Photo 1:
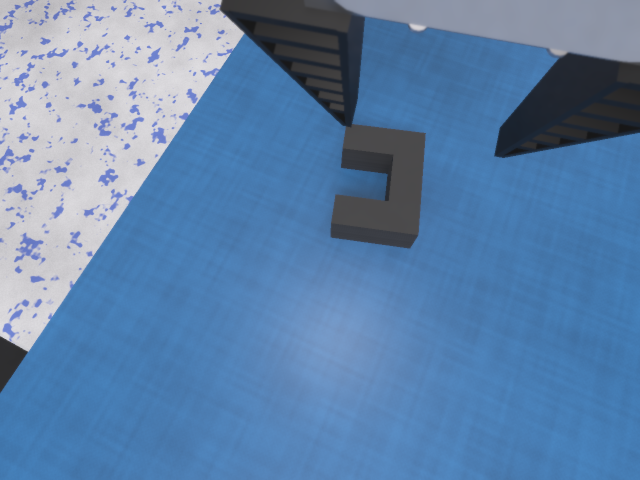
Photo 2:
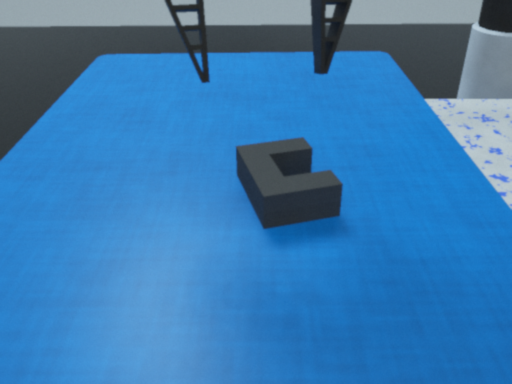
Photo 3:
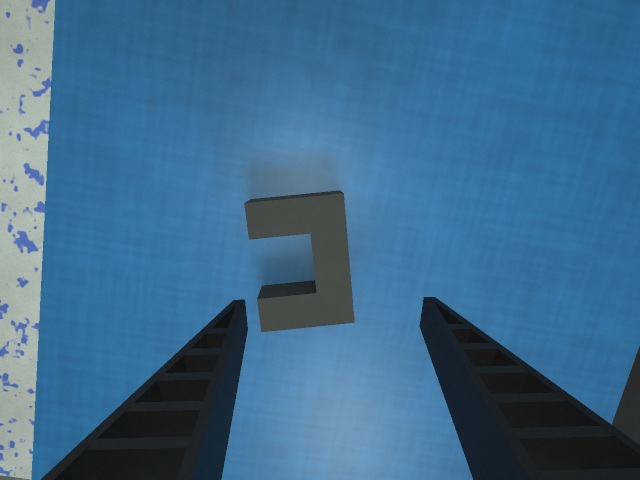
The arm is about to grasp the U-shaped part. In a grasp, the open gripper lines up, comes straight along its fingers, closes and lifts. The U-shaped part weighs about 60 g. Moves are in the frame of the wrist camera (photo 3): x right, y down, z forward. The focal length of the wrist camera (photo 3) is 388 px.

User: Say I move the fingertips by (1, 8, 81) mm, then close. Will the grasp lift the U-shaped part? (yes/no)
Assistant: no

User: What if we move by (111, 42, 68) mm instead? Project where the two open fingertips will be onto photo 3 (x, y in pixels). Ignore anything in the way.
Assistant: (465, 364) and (584, 362)

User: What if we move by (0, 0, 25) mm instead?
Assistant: (257, 304) and (407, 301)

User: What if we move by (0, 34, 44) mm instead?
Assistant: (263, 366) and (398, 363)

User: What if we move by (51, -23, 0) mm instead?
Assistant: (378, 255) and (551, 252)

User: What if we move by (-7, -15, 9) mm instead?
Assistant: (232, 274) and (398, 271)

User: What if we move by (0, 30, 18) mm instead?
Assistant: (254, 374) and (410, 371)

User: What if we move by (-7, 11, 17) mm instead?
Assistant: (237, 332) and (394, 330)
